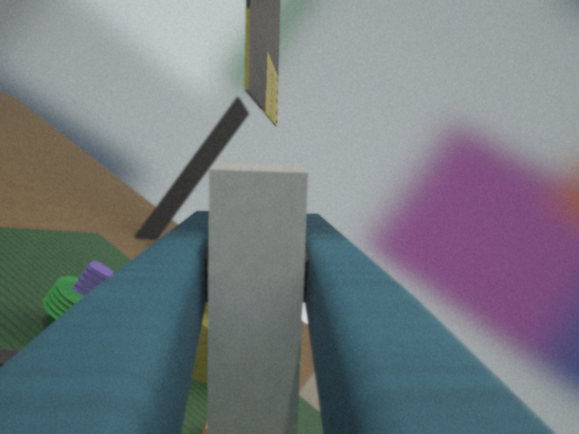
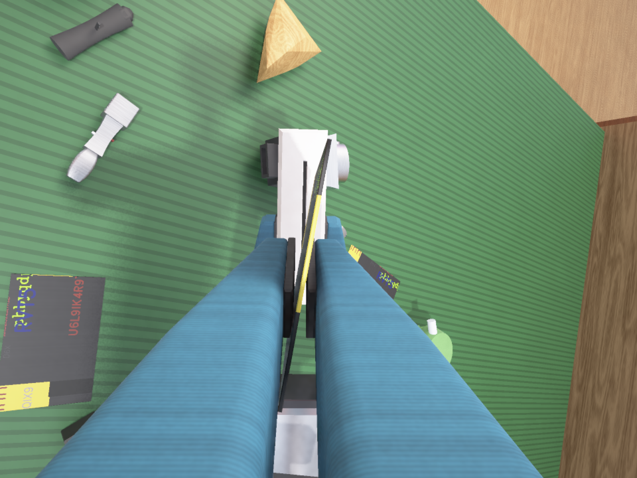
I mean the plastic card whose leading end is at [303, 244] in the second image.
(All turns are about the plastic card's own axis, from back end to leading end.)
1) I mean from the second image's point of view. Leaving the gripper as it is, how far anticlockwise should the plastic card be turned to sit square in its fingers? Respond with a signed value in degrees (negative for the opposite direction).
9

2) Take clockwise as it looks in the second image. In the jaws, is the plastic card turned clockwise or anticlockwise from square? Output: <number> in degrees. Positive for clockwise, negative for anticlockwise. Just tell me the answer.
9
